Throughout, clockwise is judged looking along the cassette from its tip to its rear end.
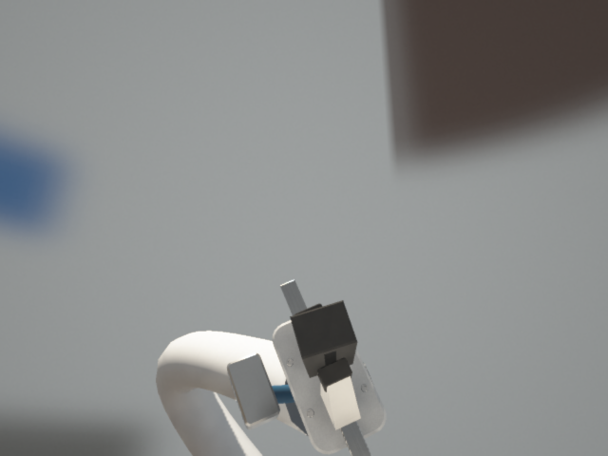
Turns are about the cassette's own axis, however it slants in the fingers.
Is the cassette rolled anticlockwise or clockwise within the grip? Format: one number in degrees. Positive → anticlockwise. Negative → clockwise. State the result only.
-6.5
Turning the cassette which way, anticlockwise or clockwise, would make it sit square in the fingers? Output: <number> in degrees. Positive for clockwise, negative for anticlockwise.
-6.5
